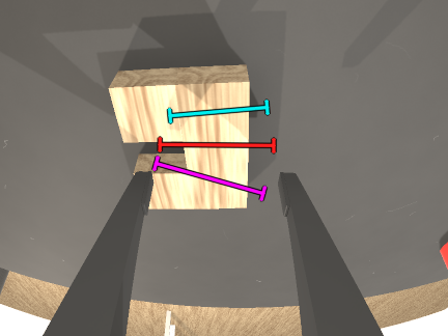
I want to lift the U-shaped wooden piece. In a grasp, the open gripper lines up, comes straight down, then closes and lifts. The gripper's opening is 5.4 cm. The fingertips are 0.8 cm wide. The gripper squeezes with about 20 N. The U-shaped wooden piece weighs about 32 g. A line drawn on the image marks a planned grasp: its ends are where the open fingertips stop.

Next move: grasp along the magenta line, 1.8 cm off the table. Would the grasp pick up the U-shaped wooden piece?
No.
